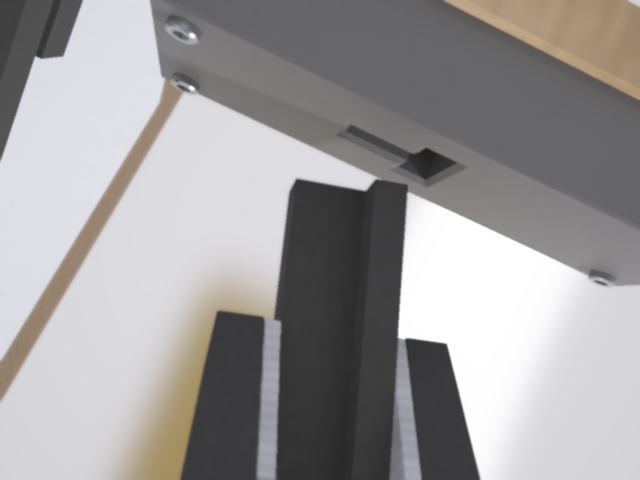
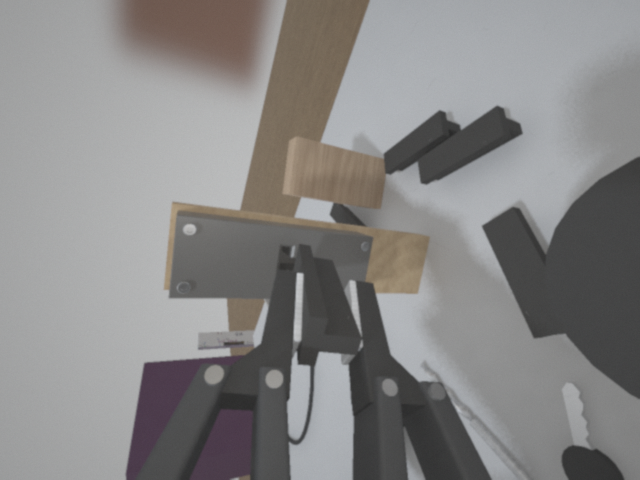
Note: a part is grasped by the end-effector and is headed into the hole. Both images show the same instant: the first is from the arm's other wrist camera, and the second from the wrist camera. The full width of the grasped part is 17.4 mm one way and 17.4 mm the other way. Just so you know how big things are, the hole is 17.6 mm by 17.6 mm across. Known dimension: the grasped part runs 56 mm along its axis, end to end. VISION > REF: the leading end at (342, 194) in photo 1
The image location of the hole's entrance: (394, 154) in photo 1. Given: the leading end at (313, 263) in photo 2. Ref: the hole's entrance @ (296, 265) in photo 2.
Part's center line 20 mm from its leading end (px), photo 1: (331, 308)
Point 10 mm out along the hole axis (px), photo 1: (371, 207)
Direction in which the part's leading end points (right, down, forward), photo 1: [0.10, -0.94, 0.31]
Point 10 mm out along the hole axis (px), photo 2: (303, 270)
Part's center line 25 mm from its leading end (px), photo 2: (319, 290)
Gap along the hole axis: 9.1 mm
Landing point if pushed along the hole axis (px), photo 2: (306, 258)
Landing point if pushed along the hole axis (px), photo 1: (362, 146)
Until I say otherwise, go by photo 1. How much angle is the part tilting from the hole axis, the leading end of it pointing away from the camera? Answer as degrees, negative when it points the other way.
+10
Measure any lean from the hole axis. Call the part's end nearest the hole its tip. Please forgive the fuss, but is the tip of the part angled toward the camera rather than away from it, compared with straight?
No
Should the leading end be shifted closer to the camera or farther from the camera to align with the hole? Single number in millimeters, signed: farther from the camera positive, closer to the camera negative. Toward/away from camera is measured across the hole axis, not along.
-2.8
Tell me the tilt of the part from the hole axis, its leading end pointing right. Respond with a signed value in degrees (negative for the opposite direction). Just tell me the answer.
-17
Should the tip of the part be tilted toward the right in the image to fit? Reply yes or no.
yes
